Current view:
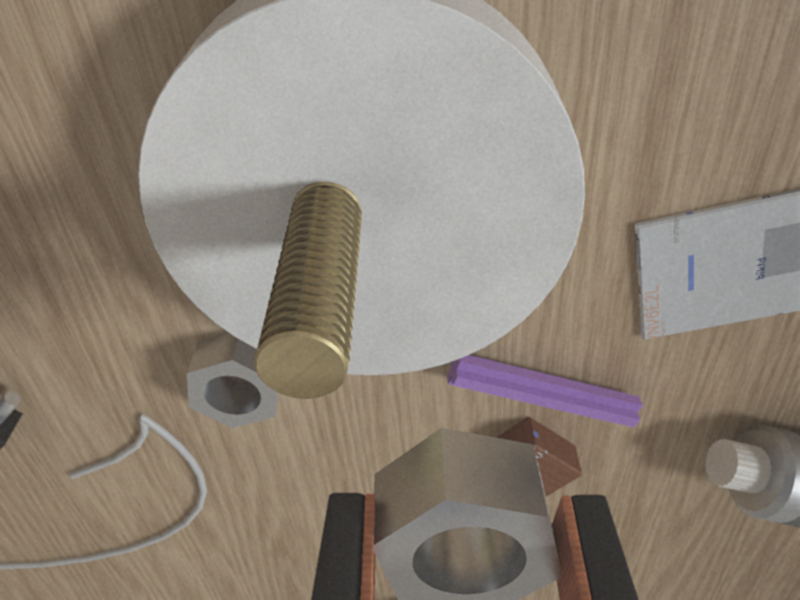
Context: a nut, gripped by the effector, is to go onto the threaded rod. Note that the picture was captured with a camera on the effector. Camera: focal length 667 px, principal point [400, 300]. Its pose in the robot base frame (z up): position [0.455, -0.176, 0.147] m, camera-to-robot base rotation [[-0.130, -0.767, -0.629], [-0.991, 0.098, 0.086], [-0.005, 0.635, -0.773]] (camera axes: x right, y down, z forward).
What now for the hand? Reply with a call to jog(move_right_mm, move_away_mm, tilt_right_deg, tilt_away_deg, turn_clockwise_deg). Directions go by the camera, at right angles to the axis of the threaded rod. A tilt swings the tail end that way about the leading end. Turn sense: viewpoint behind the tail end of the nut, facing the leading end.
jog(-27.2, -13.6, 0, 4, 0)
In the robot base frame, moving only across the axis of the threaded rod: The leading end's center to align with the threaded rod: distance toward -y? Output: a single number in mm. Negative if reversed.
-24.5
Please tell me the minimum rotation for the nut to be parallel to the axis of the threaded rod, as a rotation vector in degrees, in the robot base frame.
[-1, -4, 0]
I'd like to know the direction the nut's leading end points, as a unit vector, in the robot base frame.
[-0.07, 0.01, -1.00]
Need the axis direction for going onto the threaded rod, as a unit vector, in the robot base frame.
[0.00, 0.00, -1.00]
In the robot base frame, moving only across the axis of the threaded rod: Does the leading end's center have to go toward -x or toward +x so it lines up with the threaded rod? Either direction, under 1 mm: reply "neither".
+x
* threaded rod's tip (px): [301, 369]
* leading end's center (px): [462, 487]
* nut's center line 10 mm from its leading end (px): [467, 540]
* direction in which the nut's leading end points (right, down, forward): [0.00, -0.58, 0.82]
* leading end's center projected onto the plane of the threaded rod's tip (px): [457, 427]
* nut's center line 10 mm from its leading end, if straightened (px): [466, 543]
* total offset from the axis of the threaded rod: 30.4 mm
